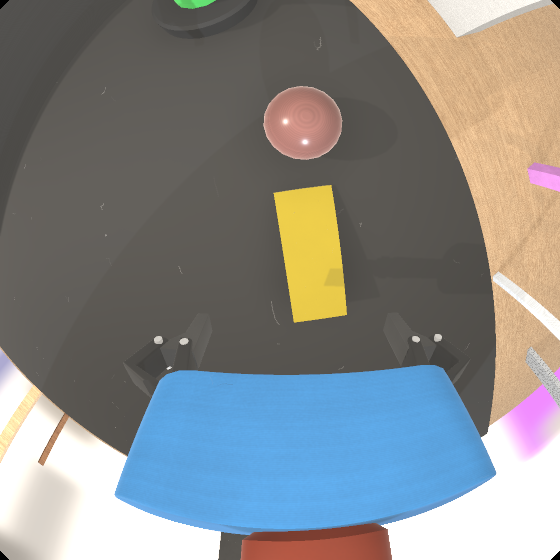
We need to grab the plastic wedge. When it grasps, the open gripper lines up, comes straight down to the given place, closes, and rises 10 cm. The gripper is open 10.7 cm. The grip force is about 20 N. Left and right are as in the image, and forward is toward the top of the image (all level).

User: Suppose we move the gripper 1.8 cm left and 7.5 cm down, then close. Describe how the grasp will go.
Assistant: A finger hits the plastic wedge on the way in.

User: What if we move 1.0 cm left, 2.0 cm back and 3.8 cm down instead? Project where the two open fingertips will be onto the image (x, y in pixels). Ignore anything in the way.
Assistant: [214, 313] and [350, 314]

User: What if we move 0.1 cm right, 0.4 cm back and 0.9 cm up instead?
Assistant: [209, 337] and [389, 336]

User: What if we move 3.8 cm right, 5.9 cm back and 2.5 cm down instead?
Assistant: [275, 362] and [398, 356]

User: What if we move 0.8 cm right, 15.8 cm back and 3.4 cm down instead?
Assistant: [250, 414] and [344, 412]
